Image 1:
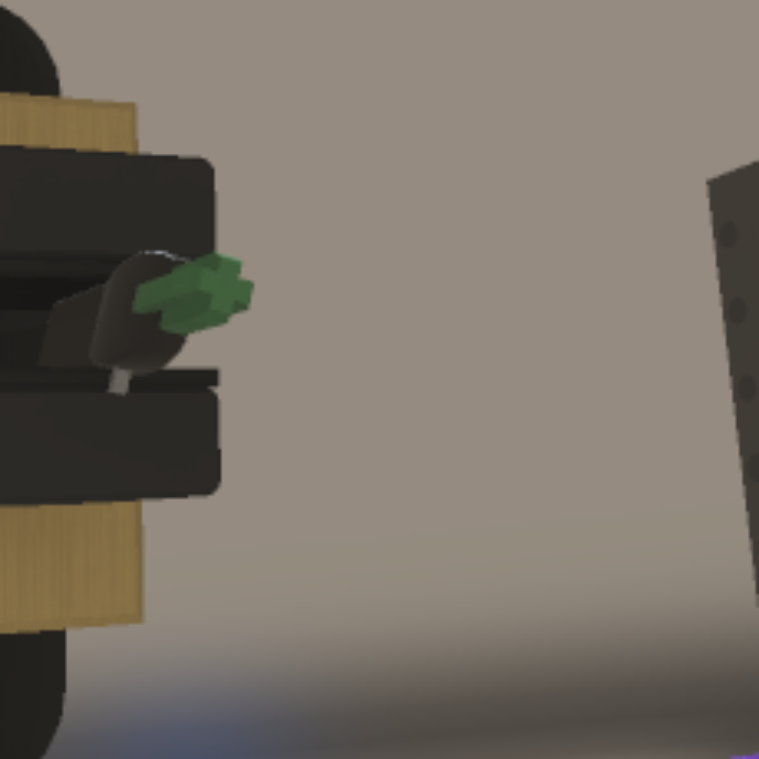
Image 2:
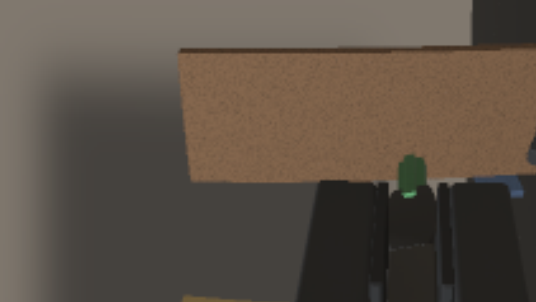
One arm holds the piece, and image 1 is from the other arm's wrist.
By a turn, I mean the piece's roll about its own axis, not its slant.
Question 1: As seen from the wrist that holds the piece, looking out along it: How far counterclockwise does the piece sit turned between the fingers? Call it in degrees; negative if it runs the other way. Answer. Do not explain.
14
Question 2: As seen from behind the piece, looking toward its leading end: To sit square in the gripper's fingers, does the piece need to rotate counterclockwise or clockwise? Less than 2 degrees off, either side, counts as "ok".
clockwise
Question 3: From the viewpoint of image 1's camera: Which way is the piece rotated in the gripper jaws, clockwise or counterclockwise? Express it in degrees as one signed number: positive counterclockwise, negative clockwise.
-14
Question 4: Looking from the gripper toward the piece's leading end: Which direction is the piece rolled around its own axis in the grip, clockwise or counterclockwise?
counterclockwise
